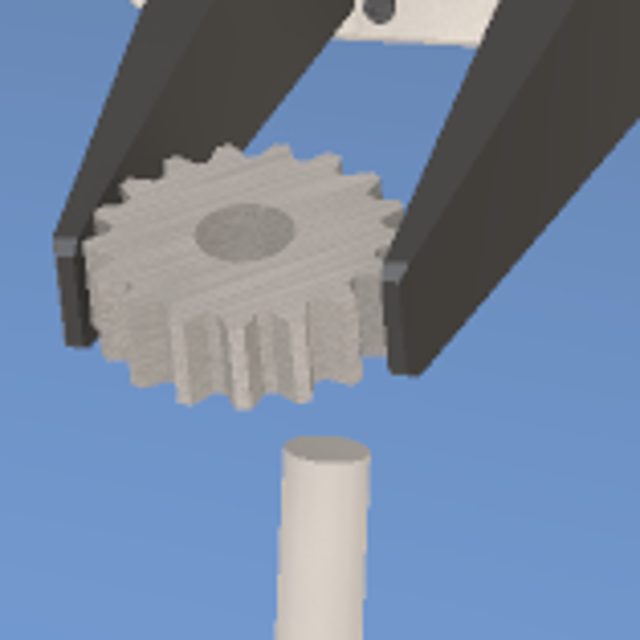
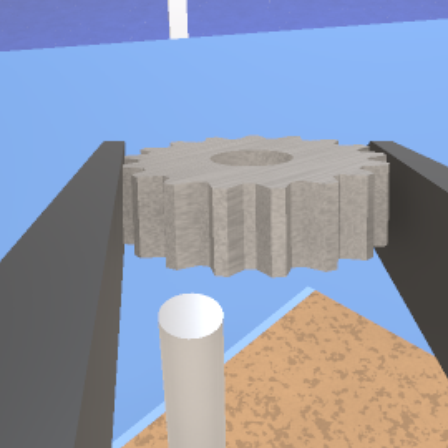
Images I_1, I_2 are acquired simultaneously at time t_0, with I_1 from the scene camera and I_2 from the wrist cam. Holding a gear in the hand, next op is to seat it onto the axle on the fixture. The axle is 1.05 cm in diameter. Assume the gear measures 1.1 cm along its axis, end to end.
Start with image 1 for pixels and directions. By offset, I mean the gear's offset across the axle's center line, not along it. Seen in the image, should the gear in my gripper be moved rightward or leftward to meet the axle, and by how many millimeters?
Rightward, 9.7 mm
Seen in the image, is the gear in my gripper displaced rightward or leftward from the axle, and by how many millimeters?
Leftward, 9.7 mm
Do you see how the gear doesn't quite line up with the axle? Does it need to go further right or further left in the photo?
It needs to go further right.
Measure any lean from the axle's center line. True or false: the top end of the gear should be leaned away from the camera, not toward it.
True
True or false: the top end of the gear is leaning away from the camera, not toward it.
False
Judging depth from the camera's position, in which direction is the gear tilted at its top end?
Toward the camera's position
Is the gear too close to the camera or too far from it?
Too far
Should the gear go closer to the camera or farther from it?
Closer
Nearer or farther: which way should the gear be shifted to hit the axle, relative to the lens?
Nearer
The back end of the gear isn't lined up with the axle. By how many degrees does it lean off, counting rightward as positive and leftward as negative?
-7°
